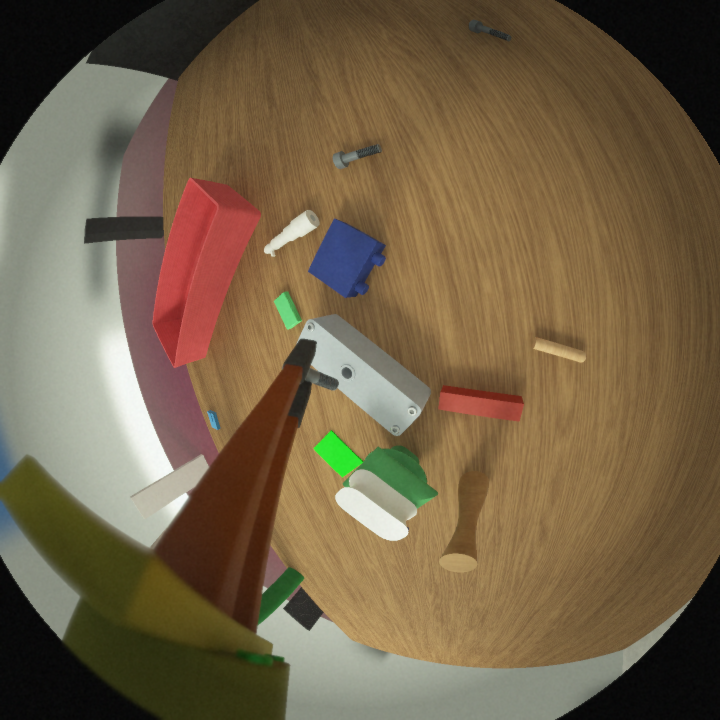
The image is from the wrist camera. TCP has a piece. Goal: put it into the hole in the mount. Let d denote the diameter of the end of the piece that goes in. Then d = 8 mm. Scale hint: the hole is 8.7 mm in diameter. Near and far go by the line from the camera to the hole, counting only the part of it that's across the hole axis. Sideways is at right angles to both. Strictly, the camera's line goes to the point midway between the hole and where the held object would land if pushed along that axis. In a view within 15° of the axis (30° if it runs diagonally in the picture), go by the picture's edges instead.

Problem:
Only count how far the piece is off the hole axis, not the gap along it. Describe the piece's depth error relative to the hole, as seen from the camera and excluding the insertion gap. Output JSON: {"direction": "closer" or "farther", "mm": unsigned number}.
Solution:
{"direction": "closer", "mm": 2.0}

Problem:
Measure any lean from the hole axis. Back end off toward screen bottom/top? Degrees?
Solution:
Toward screen top, 32°

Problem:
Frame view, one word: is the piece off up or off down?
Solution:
down

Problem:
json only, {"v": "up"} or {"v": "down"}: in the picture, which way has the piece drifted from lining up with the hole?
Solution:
{"v": "down"}
